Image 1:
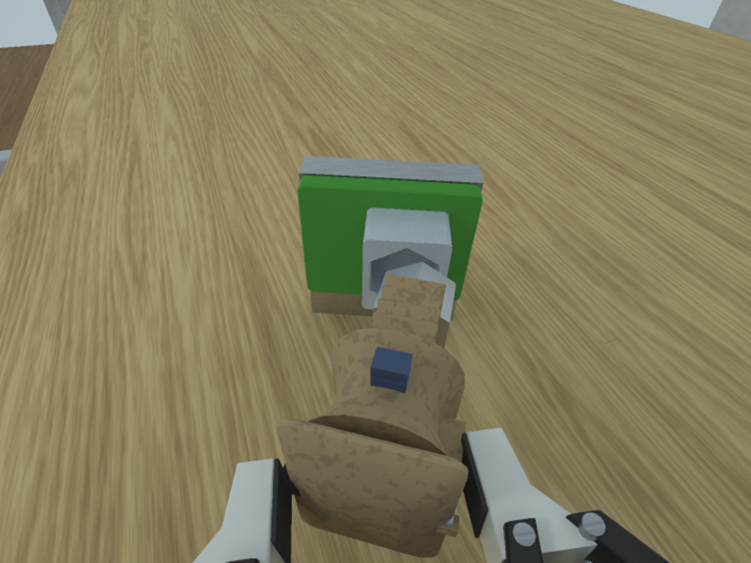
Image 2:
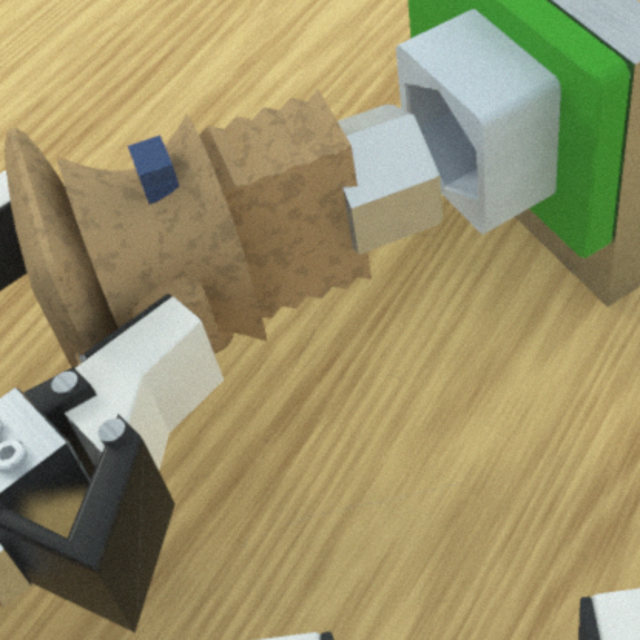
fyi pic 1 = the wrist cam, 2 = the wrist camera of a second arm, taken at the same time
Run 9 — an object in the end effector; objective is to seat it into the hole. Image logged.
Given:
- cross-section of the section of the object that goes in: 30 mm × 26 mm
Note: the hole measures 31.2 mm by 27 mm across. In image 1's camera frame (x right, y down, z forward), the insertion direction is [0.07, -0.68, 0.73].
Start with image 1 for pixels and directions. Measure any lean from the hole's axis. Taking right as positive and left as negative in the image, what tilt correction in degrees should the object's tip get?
-11°

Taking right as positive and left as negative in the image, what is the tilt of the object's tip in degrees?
11°

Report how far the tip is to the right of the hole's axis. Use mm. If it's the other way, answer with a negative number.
5.9

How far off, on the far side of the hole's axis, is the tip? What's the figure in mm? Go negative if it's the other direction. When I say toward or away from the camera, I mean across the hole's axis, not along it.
-3.5

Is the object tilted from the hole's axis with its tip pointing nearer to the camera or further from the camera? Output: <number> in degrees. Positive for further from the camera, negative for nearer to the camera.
1
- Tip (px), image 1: (419, 290)
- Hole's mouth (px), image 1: (404, 279)
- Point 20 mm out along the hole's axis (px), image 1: (403, 315)
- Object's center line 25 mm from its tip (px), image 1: (406, 339)
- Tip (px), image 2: (418, 161)
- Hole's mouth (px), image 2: (441, 141)
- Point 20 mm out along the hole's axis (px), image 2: (368, 179)
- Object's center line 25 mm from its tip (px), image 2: (313, 199)
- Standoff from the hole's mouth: 10.0 mm
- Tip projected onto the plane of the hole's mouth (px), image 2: (454, 142)
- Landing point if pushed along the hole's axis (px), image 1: (418, 272)

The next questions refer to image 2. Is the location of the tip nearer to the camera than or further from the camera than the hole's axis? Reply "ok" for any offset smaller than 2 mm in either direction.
Nearer
